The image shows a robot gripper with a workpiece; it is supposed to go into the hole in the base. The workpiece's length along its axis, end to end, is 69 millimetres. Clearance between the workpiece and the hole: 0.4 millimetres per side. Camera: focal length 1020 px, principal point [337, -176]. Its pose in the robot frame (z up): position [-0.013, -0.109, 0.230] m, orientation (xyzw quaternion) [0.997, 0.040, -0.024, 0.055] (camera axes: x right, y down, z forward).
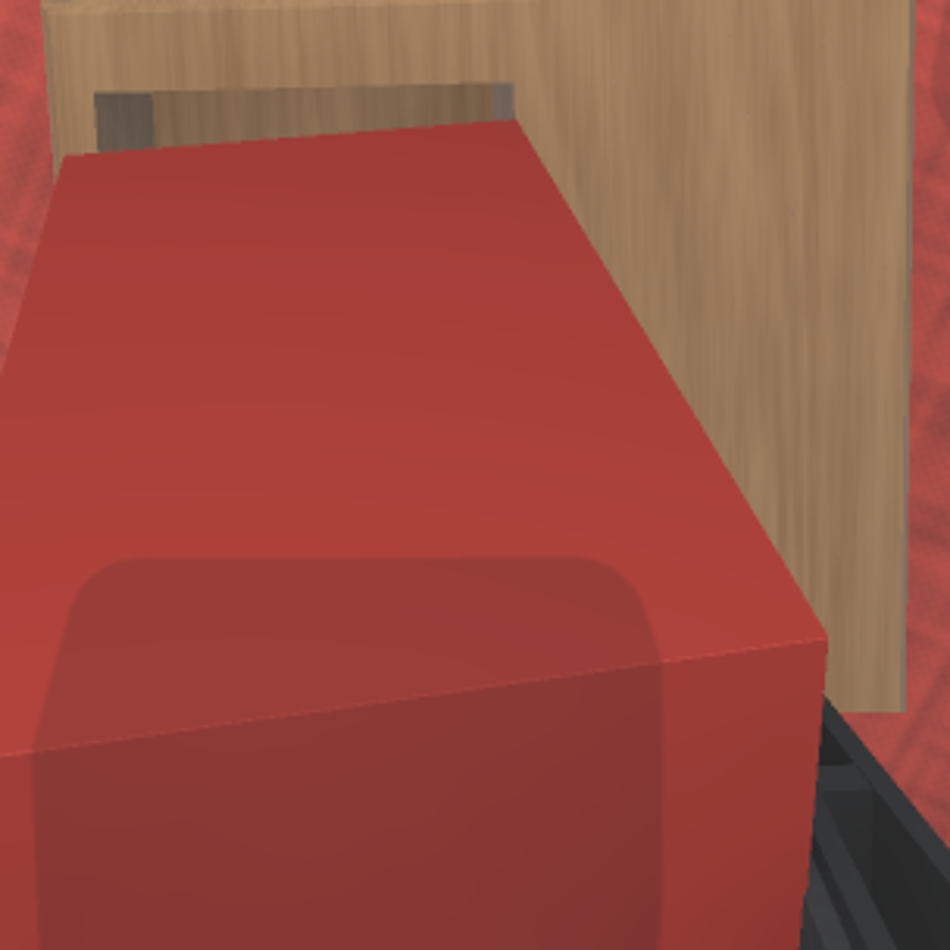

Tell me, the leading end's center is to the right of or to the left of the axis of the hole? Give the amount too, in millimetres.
Left, 0.3 mm
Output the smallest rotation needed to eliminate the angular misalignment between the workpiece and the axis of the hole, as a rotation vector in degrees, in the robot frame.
[-4, -10, 0]
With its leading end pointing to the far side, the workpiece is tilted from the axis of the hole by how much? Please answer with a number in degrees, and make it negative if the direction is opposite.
-4
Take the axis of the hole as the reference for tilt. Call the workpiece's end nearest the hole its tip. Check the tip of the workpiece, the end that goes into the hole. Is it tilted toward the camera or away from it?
Toward the camera
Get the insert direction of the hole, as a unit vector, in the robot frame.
[0.00, 0.00, -1.00]
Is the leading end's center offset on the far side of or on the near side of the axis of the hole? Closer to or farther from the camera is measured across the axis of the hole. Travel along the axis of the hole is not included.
Far side
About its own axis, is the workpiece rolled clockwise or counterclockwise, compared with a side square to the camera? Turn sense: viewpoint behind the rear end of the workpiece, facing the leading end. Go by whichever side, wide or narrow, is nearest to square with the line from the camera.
Clockwise
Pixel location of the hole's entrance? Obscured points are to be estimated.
[311, 287]
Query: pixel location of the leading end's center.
[302, 336]
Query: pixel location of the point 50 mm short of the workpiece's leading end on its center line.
[351, 739]
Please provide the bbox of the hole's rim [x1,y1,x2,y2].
[93, 82, 525, 479]
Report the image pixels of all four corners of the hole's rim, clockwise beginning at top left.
[93, 92], [514, 82], [525, 478], [121, 479]
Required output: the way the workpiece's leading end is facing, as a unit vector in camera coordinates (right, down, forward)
[-0.12, -0.19, 0.97]
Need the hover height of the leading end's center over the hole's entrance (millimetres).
9.2 mm
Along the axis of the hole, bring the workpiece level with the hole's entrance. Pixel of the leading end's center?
[308, 296]
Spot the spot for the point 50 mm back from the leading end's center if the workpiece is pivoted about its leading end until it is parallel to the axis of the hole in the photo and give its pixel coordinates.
[251, 697]
